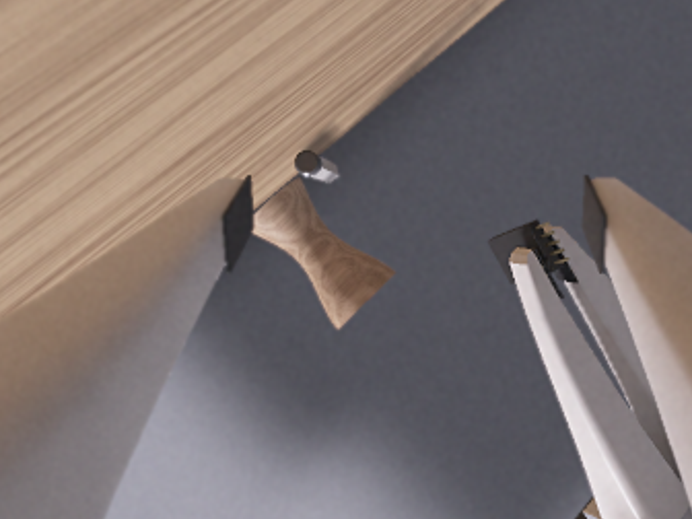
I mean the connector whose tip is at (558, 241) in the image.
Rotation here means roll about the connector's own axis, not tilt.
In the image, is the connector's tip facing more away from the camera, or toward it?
Toward

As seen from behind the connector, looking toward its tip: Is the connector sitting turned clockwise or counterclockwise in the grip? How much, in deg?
Counterclockwise, 13.2°

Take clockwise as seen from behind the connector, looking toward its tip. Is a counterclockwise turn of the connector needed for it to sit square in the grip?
No

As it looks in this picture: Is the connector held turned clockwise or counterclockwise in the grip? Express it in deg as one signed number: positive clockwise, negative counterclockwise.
+13.2
